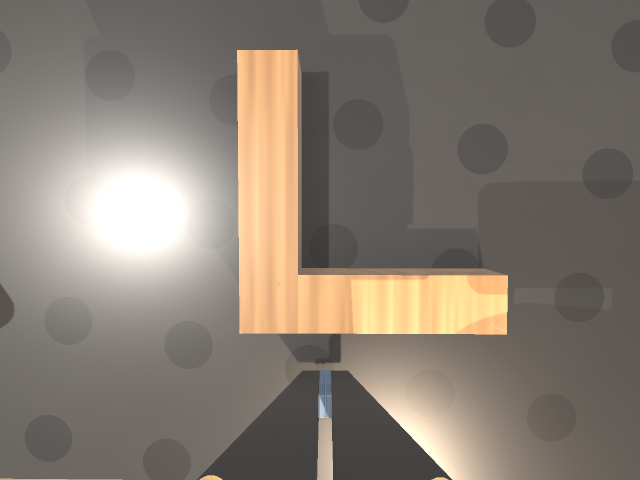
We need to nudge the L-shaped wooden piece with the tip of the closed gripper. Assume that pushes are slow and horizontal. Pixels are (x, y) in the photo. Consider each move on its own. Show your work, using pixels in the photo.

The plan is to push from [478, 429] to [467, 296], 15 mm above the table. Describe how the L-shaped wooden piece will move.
Center of mass: [325, 240]
Looking along the push, its line passes 45 mm right of the center of mass.
Pushing on the right turns it counterclockwise.
Answer: It slides, and turns counterclockwise by about 10° (seen from above).

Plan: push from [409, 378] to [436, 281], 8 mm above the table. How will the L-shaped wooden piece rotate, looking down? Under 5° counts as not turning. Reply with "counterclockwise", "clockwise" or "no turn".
Center of mass: [325, 240]
Looking along the push, its line passes 41 mm right of the center of mass.
Pushing on the right turns it counterclockwise.
Answer: counterclockwise

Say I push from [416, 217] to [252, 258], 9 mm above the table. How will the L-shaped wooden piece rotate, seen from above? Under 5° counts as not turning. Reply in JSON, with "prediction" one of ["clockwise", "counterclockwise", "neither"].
Center of mass: [325, 240]
The line of the push goes through the center of mass.
That leaves almost no lever to turn it.
Answer: {"prediction": "neither"}
